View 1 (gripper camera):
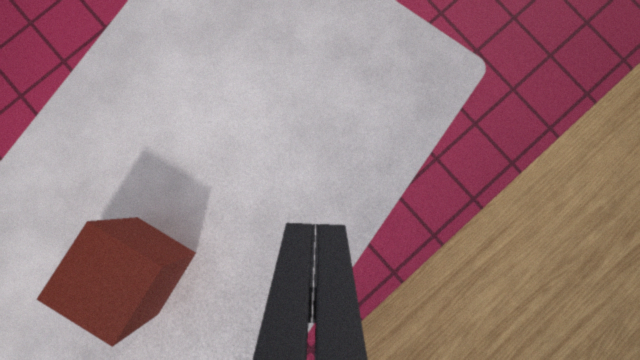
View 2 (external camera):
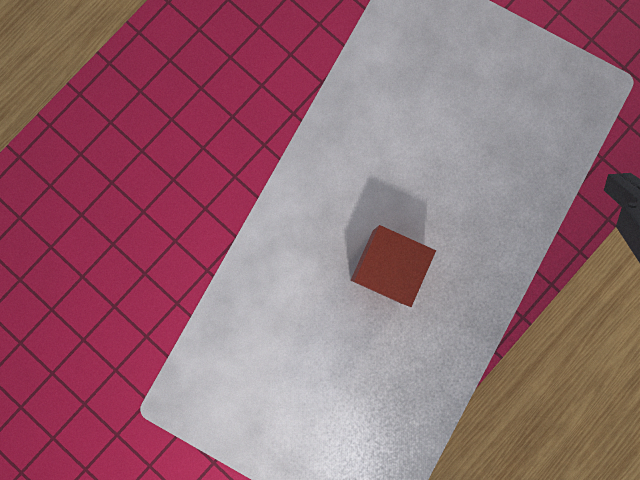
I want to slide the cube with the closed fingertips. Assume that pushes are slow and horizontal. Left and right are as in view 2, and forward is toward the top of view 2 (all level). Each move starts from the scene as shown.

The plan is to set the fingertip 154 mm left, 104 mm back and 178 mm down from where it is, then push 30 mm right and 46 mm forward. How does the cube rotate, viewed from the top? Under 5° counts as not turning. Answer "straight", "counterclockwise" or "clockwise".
counterclockwise

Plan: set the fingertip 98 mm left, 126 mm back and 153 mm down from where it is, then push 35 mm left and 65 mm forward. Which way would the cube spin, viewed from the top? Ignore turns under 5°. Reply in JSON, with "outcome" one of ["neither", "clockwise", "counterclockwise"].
{"outcome": "clockwise"}

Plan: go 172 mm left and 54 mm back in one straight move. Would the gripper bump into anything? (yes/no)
no

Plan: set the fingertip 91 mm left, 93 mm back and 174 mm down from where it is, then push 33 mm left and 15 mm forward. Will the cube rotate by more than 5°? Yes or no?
Yes

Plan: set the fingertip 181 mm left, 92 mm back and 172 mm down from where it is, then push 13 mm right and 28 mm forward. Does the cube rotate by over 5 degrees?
Yes

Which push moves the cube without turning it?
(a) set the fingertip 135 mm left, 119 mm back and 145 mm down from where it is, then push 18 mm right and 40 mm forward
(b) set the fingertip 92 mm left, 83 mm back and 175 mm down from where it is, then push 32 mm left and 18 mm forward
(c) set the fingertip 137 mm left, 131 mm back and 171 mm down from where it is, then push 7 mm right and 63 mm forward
(b)

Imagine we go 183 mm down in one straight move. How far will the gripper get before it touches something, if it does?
About 179 mm

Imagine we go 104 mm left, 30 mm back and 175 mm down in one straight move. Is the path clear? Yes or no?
No
